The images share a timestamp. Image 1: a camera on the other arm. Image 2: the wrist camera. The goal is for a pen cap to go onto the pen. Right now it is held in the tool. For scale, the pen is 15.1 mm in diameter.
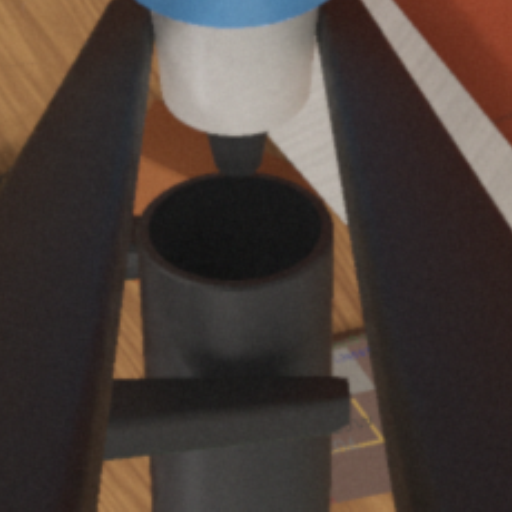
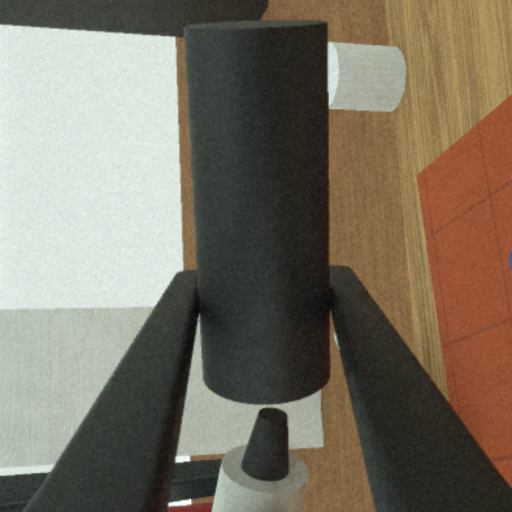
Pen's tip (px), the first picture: (238, 160)
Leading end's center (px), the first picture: (235, 225)
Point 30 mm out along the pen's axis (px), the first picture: (242, 370)
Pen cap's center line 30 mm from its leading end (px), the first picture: (240, 462)
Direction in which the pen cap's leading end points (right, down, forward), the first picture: [-0.02, -0.91, -0.41]
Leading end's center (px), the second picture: (266, 375)
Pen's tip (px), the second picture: (273, 414)
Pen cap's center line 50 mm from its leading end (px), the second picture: (255, 30)
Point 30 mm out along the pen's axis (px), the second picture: (301, 226)
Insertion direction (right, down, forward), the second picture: [-0.13, 0.95, 0.29]
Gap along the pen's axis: 6.6 mm
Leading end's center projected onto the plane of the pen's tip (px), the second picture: (260, 414)
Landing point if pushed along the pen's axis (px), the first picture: (233, 174)
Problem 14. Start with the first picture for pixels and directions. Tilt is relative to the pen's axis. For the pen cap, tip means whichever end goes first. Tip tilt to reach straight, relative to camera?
9° toward the camera.
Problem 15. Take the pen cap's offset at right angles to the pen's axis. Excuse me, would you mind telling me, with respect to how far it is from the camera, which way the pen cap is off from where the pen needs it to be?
Too near the camera
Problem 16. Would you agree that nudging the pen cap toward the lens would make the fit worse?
Yes
